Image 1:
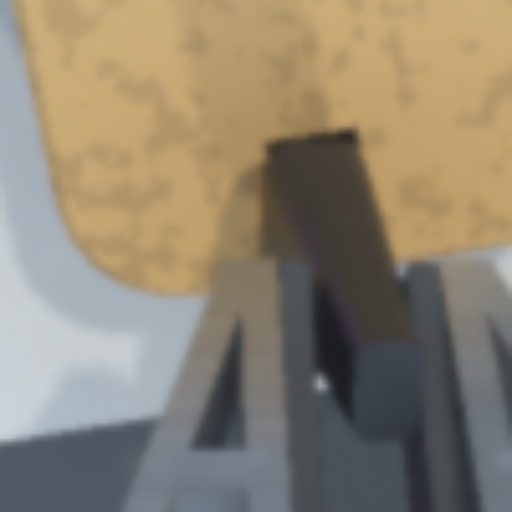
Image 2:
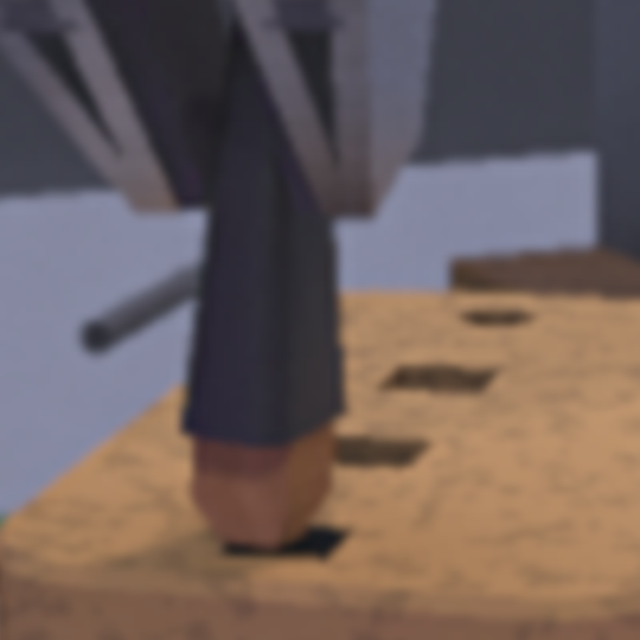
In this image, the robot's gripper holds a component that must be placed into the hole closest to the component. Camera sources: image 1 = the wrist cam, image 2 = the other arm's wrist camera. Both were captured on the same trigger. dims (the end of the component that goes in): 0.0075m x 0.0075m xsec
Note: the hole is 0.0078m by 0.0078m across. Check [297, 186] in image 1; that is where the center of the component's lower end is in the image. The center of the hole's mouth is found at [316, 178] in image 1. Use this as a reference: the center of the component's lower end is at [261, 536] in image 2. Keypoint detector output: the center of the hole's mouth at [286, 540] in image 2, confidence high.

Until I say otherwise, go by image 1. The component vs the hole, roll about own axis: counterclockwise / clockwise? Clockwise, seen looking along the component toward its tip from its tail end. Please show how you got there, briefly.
Across its tip, its midline runs from [271, 187] to [322, 185]
Matched to the hole, that would run from [271, 191] to [322, 182]
So it's rolled about 9° clockwise
Answer: Clockwise

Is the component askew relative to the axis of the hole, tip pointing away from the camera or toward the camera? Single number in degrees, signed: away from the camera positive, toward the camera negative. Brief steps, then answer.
Tip at [297, 186]
30 mm back along its center line: [363, 336]
If it were straight, that would be at [343, 348]
The difference has a component of 5.4 px toward the camera
At about 13.25 px/mm, that's 5.4 / 13.25 = 0.4 mm
Its tail end leans asin(0.4 / 30) = 1° that way, so its tip points away from the camera
Answer: 1

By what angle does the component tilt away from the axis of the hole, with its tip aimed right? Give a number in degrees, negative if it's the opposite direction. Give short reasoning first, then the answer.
Tip at [297, 186]
30 mm back along its center line: [363, 336]
If it were straight, that would be at [343, 348]
The difference has a component of 22.9 px right
At about 15.02 px/mm, that's 22.9 / 15.02 = 1.5 mm
Its tail end leans asin(1.5 / 30) = 3° that way, so its tip points left
Answer: -3

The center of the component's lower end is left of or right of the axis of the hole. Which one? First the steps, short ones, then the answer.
Tip at [297, 186], hole at [316, 178]
Gap along the axis ≈ 0.3 mm
Pushed straight in, it lands at [296, 185]
Its miss has a component of 21.1 px left
Scale that way ≈ 11.79 px/mm
Offset = 21.1 / 11.79 = 1.8 mm
Answer: Left
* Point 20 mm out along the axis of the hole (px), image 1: [348, 275]
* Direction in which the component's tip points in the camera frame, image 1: [-0.09, -0.36, 0.93]
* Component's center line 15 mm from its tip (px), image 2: [267, 327]
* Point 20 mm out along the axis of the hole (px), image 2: [280, 261]
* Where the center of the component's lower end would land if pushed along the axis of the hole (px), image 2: [261, 540]

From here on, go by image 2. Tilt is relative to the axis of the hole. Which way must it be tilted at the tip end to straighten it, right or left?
right
